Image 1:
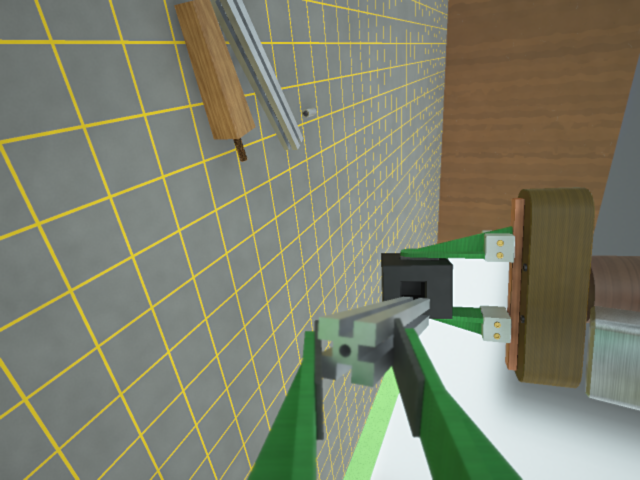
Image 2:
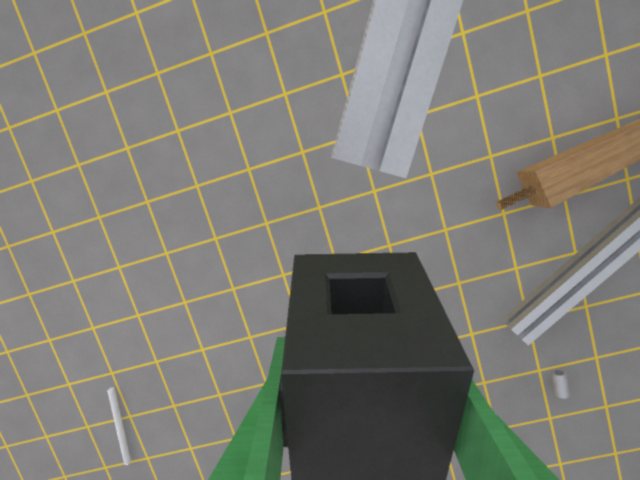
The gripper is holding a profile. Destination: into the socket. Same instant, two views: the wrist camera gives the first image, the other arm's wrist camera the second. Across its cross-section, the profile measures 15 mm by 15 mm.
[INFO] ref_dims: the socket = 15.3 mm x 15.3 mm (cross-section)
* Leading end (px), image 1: (416, 310)
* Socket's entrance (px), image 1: (413, 293)
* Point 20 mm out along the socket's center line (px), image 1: (416, 303)
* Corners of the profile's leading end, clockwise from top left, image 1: (403, 296), (429, 298), (428, 325), (402, 322)
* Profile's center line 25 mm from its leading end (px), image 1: (409, 314)
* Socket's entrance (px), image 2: (360, 291)
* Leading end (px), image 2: (365, 167)
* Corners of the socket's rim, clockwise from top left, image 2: (329, 275), (385, 274), (396, 310), (331, 311)
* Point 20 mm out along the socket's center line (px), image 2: (363, 220)
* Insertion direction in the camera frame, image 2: [0.02, 0.88, 0.47]
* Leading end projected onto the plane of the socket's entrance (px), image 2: (360, 287)
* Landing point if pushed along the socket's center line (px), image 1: (410, 293)

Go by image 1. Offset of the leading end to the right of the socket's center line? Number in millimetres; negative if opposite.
-1.8

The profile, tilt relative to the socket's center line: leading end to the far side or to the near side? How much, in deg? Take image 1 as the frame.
20° to the far side

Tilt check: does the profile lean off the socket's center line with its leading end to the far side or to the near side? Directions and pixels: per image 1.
Far side

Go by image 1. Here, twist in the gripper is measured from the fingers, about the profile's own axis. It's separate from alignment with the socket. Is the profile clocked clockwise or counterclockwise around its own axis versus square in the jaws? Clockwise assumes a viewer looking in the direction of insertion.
Clockwise

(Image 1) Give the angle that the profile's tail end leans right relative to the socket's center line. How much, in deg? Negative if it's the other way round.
-8

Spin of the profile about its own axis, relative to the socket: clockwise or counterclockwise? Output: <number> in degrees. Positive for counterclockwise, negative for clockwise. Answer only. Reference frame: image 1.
-2

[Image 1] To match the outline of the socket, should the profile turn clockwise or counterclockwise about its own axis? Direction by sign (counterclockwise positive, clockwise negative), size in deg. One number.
+2

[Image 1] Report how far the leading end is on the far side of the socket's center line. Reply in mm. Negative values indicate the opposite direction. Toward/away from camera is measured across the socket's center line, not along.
-0.7

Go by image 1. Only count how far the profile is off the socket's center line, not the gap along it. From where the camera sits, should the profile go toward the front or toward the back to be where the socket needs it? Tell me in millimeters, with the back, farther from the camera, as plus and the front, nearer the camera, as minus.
+0.7 mm
